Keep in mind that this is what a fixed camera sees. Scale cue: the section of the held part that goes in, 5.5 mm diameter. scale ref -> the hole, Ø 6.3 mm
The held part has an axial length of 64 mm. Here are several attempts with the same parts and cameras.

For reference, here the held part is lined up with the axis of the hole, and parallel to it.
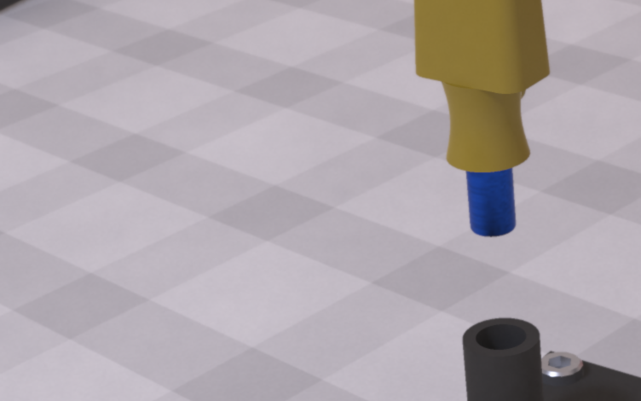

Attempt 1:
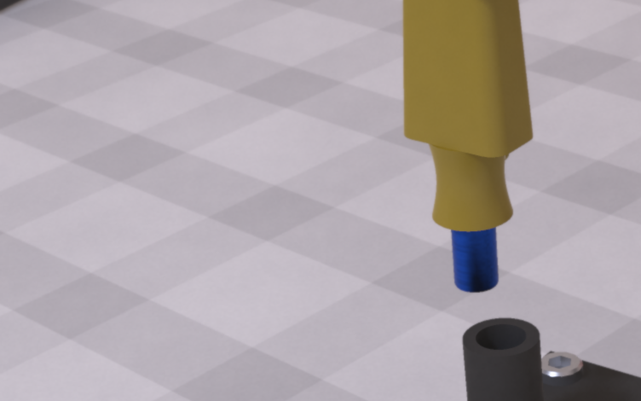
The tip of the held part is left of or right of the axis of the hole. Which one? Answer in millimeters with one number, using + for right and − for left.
-2.5

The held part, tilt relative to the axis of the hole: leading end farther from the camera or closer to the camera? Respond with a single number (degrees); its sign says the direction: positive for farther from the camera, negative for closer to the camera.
-1

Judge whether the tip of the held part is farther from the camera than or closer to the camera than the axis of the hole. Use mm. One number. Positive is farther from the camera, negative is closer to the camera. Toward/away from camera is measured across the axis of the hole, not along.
4.2
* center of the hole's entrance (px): [501, 336]
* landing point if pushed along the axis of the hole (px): [479, 321]

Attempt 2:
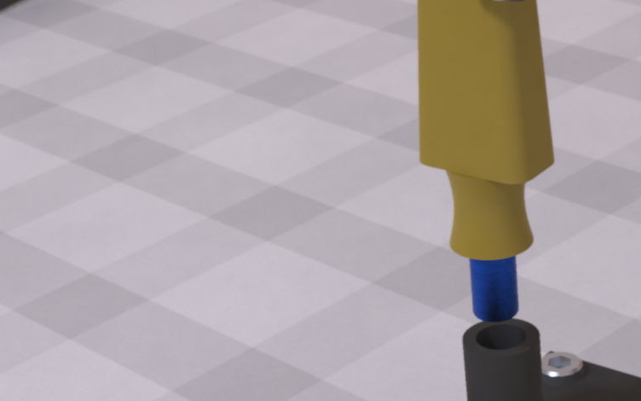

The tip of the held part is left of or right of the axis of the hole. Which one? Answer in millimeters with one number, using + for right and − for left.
-0.4

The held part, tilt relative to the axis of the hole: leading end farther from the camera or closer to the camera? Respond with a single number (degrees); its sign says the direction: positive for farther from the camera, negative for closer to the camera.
0

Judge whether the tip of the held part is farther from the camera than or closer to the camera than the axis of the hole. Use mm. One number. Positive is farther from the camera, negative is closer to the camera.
-4.4
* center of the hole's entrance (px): [501, 336]
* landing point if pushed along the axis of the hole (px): [499, 355]

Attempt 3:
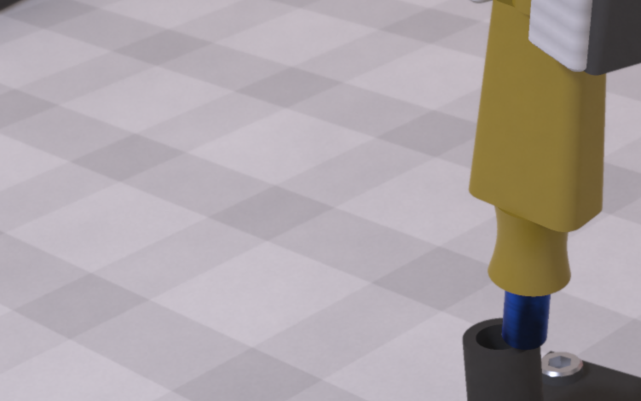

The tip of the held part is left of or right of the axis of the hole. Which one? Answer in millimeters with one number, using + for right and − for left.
2.8

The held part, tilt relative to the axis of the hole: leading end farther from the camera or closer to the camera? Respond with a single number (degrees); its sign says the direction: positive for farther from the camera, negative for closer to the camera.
6

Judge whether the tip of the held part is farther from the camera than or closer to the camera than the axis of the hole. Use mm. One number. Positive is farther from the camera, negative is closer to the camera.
-2.6
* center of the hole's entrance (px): [501, 336]
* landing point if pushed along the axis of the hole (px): [524, 345]

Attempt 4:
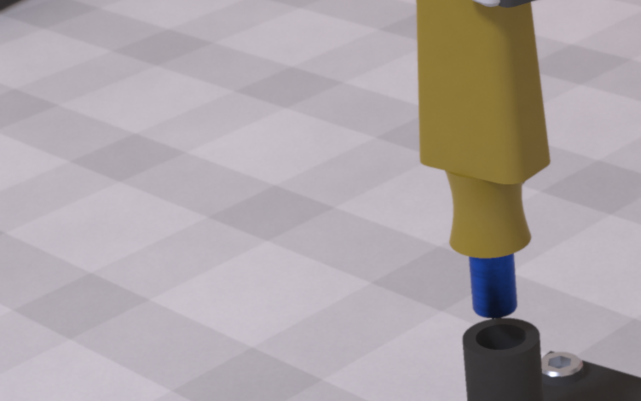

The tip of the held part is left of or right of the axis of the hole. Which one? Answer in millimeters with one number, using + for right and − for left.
-0.5

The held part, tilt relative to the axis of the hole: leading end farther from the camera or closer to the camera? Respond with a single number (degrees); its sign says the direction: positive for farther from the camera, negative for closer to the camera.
0

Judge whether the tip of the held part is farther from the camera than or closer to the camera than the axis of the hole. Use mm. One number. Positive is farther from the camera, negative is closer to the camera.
1.1
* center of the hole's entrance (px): [501, 336]
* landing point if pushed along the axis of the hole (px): [496, 332]

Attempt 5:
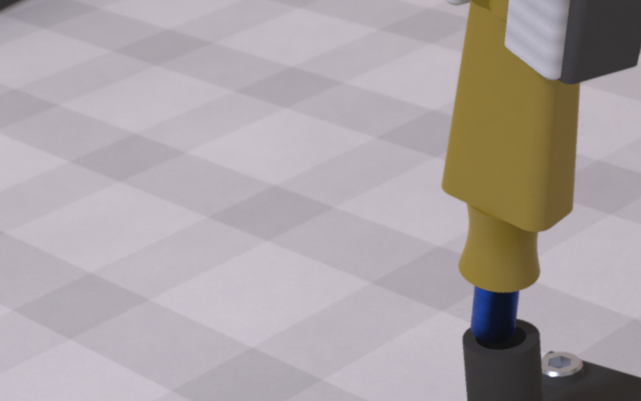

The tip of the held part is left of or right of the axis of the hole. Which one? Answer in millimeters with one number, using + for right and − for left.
-1.0

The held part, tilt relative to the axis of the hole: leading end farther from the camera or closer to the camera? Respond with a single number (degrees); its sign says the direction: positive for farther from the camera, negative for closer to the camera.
9

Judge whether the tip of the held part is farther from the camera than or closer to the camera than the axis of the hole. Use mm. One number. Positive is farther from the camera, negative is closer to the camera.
0.7
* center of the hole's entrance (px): [501, 336]
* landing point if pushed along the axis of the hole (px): [492, 334]

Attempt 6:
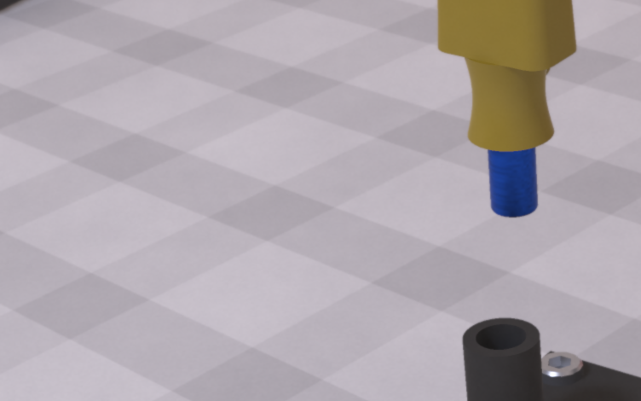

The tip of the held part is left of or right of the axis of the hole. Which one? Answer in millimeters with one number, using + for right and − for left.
2.7

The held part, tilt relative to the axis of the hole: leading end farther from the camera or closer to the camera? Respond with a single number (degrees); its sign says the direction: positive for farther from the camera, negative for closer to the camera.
1

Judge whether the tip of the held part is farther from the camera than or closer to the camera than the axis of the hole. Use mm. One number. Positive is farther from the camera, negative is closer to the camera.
-4.3
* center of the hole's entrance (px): [501, 336]
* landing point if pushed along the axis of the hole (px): [523, 352]

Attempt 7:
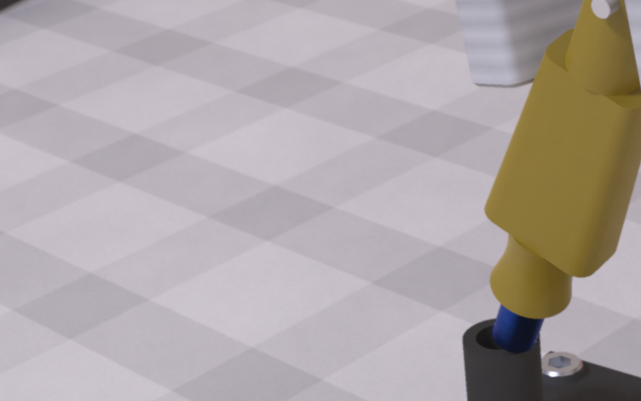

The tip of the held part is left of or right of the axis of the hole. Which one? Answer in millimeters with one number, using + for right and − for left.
1.6

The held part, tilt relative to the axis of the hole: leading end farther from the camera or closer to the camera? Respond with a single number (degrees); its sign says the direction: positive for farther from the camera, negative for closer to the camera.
21

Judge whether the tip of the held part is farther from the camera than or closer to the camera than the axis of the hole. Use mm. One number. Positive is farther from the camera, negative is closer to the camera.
-2.3
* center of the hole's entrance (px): [501, 336]
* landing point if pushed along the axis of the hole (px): [514, 345]
